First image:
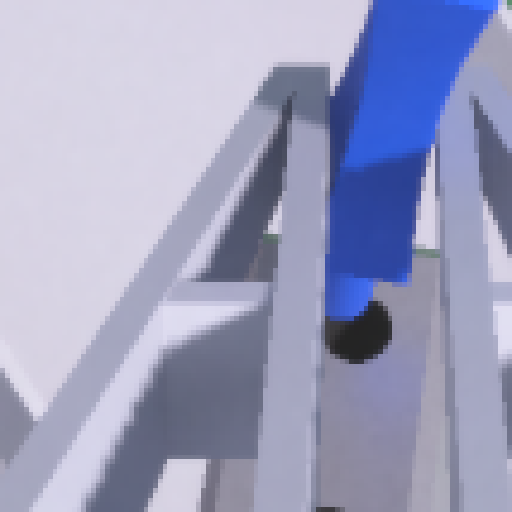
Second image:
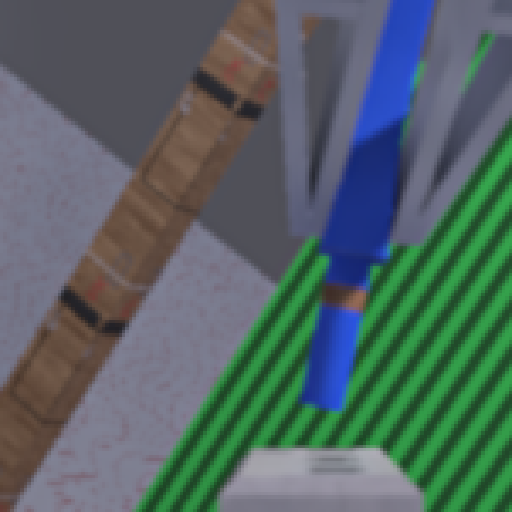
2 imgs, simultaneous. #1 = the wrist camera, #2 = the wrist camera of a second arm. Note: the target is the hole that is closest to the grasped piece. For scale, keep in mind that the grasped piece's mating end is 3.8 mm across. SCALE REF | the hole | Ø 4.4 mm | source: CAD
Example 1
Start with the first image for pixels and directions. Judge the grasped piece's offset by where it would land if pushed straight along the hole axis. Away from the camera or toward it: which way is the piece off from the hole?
away

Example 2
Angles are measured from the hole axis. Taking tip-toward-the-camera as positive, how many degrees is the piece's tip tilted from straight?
-3 degrees

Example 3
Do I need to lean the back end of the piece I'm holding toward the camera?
No.

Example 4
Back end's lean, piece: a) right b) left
a
